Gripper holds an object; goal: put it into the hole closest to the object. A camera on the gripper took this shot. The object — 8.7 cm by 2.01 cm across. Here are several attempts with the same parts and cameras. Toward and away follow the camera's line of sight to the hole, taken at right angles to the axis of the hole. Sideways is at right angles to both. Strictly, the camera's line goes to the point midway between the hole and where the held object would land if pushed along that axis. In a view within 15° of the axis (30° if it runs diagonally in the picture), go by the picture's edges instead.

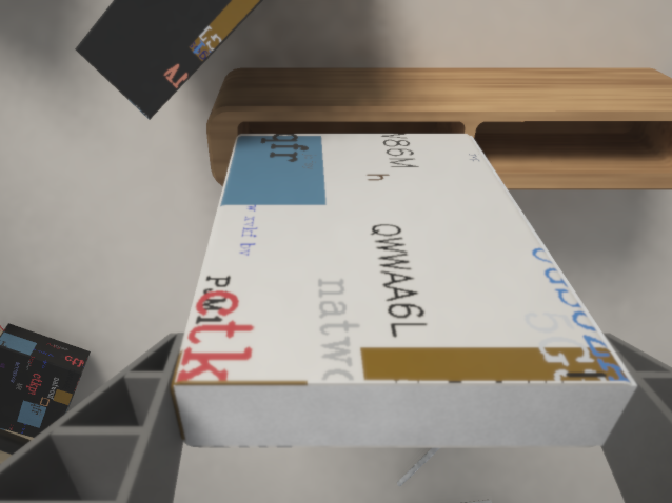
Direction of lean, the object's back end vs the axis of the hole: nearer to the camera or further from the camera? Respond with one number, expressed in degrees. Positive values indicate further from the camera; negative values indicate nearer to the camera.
0.0
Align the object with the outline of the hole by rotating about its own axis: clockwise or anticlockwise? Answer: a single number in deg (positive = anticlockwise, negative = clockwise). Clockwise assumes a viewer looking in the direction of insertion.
0.0
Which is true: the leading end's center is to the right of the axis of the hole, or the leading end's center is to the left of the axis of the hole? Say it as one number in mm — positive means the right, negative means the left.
0
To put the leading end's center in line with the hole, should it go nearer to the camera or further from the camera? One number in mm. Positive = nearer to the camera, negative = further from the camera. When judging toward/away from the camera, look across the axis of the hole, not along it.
0
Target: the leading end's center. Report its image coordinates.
(352,159)
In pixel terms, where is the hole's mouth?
(350,148)
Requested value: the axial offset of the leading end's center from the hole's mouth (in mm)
11 mm

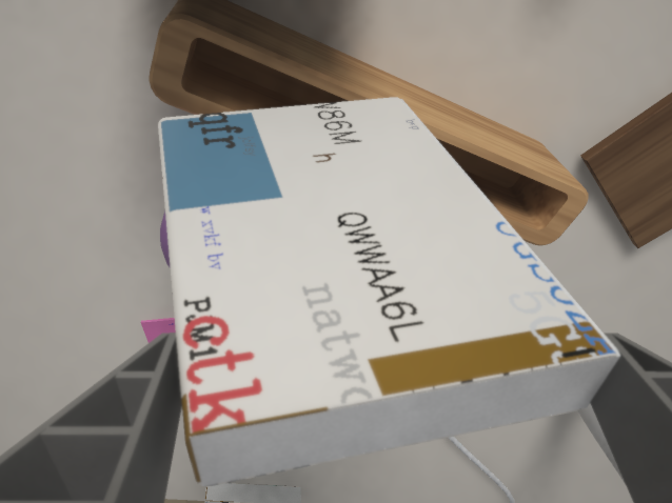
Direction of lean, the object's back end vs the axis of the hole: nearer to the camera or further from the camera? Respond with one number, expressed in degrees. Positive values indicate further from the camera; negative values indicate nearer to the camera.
5.3
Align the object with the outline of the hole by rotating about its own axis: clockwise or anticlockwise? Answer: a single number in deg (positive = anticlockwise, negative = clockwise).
-22.7
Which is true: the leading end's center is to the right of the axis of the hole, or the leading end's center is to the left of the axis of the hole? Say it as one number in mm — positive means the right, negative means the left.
-4
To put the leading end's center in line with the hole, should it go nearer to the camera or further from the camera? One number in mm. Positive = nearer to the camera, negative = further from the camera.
-1
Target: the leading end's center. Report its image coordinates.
(284,133)
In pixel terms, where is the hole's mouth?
(292,106)
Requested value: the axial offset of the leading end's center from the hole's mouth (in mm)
31 mm

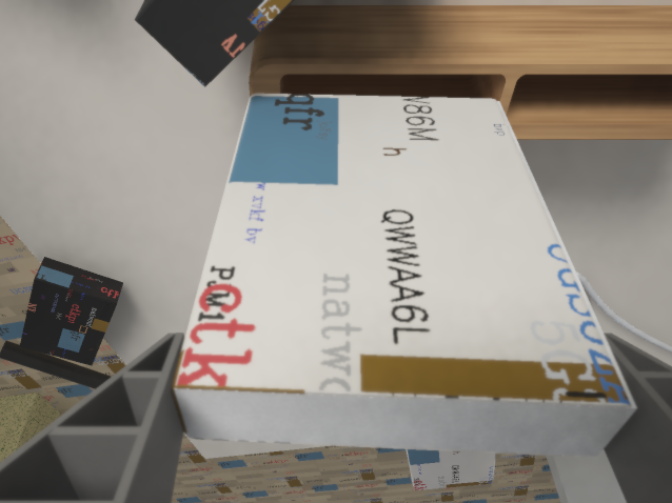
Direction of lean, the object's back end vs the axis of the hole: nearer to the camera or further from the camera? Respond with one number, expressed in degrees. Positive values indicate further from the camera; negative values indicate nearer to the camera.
-3.4
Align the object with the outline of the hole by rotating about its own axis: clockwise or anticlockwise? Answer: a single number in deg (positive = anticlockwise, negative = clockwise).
0.0
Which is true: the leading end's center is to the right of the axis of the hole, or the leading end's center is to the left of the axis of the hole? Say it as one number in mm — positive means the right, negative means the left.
-9
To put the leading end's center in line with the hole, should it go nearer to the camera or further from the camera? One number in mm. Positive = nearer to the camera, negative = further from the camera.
-8
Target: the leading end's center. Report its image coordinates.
(370,122)
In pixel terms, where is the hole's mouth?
(390,100)
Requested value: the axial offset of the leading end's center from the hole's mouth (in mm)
27 mm

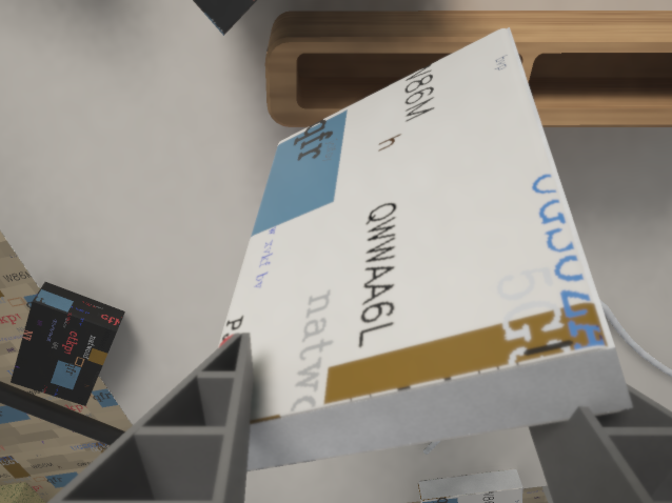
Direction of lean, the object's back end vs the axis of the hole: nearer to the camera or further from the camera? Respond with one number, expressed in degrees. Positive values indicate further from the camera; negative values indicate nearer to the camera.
4.5
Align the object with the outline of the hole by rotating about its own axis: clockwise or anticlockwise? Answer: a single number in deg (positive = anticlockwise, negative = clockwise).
-31.2
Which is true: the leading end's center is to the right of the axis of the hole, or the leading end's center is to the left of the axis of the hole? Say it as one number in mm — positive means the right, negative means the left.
-10
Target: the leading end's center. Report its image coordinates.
(390,115)
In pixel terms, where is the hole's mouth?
(407,81)
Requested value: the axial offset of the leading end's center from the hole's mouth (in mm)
31 mm

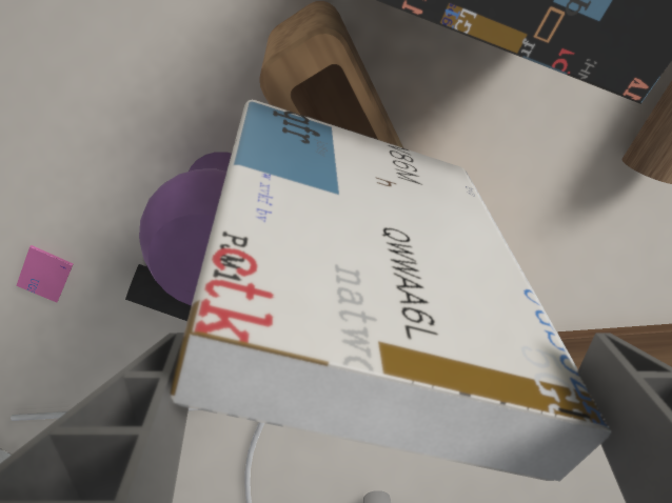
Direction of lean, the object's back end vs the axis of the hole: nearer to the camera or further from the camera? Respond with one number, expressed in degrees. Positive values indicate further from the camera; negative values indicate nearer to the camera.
0.0
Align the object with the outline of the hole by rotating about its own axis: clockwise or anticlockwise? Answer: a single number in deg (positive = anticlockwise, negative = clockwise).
-41.8
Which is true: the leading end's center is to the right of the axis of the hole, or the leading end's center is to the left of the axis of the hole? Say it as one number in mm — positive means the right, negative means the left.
-4
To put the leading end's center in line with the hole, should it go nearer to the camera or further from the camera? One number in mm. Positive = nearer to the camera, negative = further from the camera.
-11
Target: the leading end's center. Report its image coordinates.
(351,159)
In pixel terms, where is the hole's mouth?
(366,176)
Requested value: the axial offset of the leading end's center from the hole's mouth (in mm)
7 mm

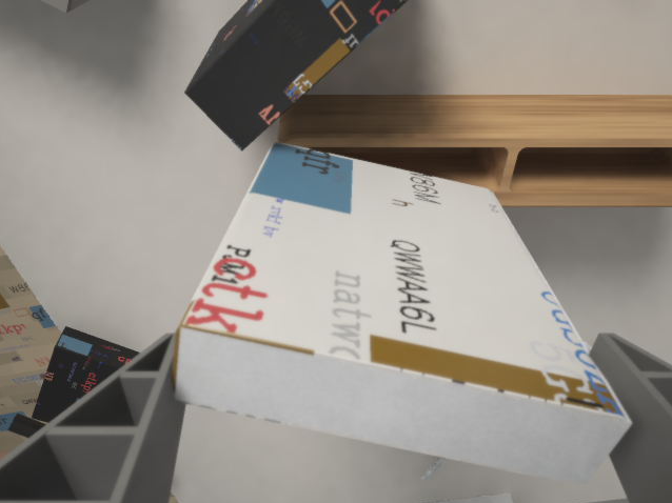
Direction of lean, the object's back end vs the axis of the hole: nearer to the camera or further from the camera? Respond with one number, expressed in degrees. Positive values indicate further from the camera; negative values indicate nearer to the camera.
-7.8
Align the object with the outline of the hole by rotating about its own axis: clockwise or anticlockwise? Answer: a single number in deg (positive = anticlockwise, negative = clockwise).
10.8
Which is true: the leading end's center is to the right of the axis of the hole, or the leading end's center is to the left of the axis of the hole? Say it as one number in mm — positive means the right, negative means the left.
-13
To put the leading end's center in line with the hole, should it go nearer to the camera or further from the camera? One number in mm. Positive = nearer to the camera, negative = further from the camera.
-10
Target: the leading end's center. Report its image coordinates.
(376,189)
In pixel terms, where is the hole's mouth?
(404,170)
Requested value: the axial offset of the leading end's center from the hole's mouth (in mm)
29 mm

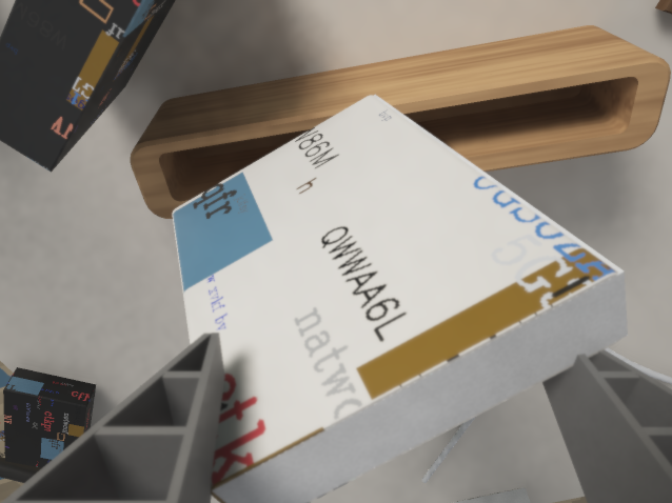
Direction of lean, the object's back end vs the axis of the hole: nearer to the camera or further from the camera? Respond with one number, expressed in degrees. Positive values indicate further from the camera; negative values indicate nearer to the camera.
-4.4
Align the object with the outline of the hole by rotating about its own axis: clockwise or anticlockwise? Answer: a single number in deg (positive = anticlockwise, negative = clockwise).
-16.0
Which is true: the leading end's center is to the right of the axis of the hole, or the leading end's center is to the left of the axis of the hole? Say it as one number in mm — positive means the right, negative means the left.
4
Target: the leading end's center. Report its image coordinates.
(281,175)
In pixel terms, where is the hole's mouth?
(271,162)
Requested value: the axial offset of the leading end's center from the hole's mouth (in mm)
12 mm

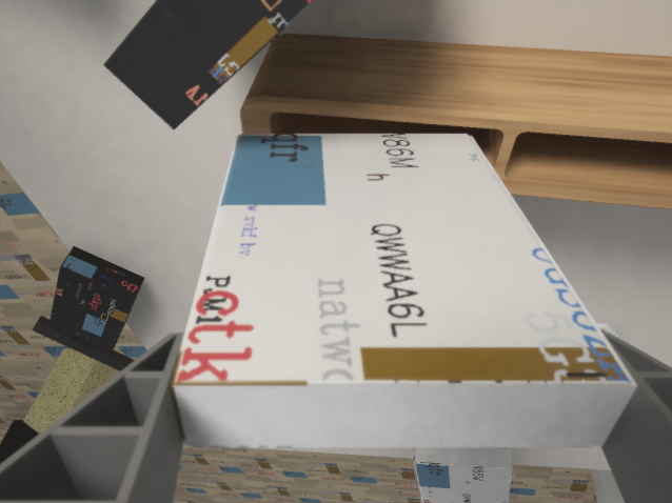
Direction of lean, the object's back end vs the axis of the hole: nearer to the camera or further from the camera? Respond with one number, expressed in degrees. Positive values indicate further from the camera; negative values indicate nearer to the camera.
-12.9
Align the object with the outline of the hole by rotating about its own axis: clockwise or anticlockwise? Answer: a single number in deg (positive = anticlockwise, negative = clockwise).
0.0
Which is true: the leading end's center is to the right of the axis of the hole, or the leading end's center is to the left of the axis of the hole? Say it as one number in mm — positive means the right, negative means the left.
-10
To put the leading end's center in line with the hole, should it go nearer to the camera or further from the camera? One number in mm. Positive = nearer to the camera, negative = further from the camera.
1
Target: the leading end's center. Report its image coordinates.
(352,159)
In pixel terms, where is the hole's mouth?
(381,144)
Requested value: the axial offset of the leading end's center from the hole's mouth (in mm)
11 mm
